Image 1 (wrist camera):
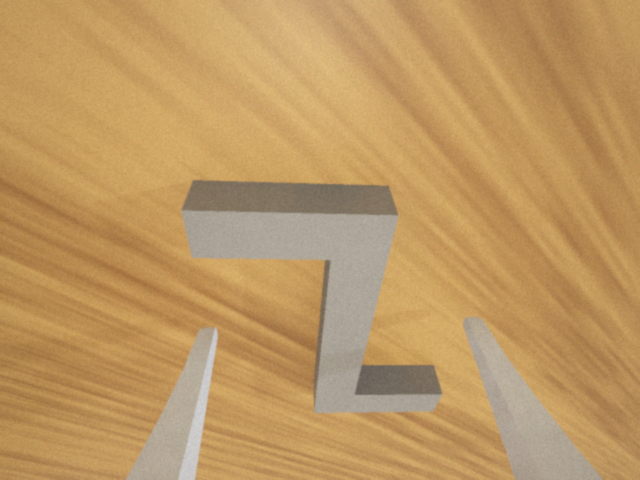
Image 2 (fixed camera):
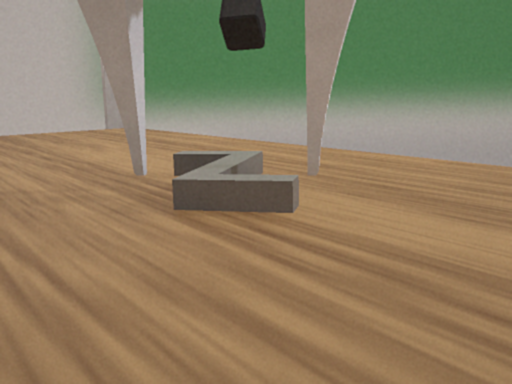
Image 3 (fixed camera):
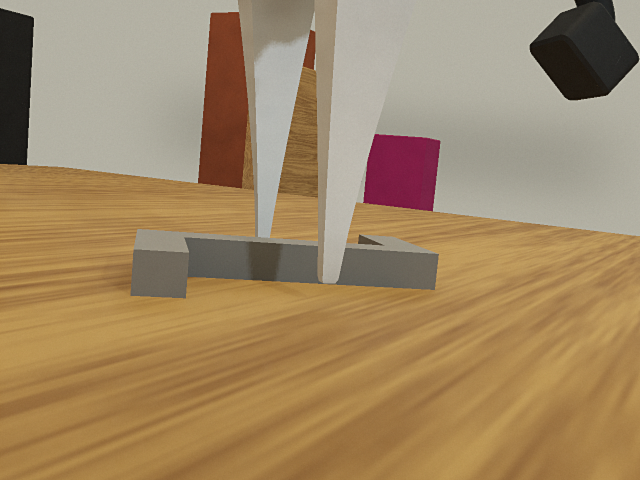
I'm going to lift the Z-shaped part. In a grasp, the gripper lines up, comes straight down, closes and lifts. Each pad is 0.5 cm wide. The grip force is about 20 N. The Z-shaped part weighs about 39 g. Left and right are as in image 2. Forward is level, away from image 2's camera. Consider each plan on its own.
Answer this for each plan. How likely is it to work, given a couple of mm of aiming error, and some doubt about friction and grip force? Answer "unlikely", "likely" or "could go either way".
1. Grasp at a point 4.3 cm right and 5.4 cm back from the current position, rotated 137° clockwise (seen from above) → unlikely
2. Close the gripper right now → likely
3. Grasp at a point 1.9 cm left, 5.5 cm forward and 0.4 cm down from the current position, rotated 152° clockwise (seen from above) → could go either way
